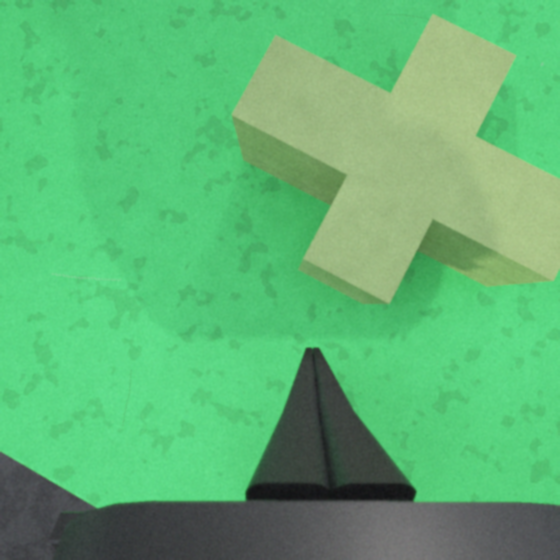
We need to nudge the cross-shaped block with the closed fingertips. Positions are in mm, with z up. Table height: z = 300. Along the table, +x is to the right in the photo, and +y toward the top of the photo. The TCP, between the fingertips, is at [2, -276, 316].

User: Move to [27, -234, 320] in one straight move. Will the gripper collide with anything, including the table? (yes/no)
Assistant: yes

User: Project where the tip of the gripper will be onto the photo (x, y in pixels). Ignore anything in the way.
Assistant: [389, 224]

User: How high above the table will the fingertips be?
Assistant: 20 mm
